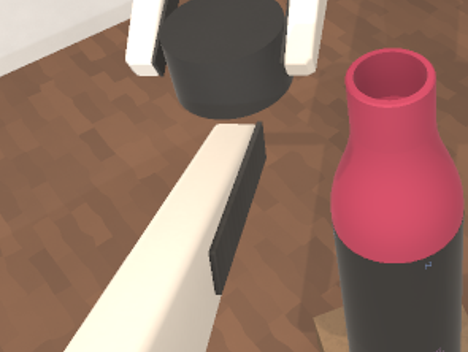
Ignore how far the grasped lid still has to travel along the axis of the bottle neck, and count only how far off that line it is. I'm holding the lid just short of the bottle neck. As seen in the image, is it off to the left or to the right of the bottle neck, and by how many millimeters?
To the left, 41.3 mm
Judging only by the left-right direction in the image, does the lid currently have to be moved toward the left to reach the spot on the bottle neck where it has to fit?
No
